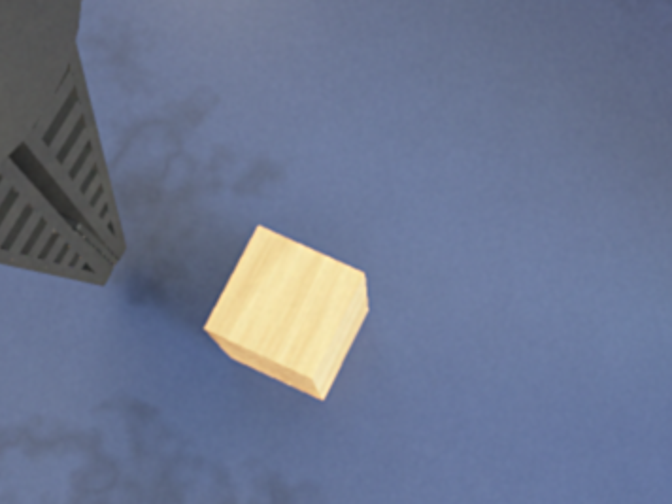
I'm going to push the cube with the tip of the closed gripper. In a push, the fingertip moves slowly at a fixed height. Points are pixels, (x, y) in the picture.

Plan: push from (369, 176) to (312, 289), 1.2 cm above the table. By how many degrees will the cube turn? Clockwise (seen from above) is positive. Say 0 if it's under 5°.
0

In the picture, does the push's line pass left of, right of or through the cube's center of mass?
Through it

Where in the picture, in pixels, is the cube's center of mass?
(292, 318)

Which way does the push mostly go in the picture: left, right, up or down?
down
